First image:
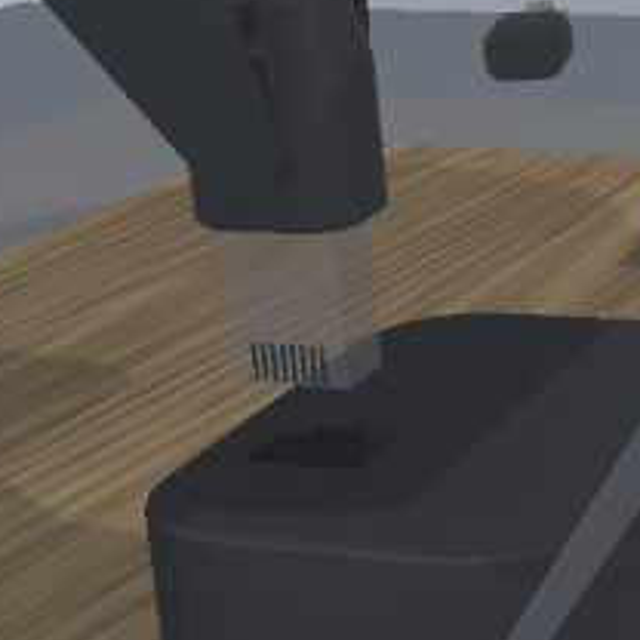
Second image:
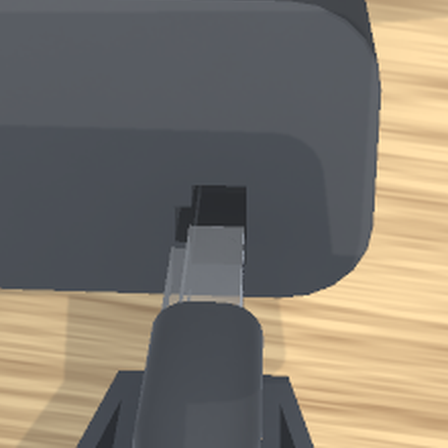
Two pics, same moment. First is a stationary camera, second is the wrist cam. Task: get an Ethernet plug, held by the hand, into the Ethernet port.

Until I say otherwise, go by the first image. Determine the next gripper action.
It's lined up and straight, so push it straight in.
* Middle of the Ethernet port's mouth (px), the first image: (318, 450)
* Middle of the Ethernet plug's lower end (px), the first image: (309, 375)
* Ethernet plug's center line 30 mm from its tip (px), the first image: (274, 50)
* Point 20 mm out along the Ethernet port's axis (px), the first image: (295, 240)
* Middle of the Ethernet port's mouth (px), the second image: (218, 225)
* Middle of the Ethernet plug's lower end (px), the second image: (216, 265)
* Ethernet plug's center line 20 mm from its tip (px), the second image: (203, 400)
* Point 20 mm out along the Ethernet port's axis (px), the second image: (207, 345)
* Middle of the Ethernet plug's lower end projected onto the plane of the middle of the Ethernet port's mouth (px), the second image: (220, 225)
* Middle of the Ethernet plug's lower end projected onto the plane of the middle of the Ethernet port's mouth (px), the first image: (317, 451)
